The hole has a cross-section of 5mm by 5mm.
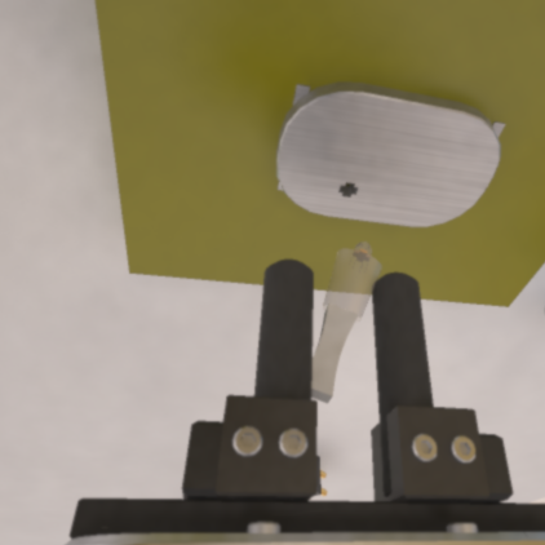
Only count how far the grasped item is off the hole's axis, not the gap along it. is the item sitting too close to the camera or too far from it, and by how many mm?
too far from the camera, 7.1 mm

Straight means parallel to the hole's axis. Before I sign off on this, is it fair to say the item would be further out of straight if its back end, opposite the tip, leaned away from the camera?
Yes

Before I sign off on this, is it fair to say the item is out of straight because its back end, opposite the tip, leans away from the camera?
Yes

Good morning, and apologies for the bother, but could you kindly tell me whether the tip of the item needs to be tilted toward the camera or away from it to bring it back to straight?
Away

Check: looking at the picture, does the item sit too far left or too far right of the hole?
Too far right

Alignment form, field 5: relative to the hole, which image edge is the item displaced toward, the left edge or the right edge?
Right edge

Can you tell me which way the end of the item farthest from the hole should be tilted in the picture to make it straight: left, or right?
Right

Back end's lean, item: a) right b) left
b
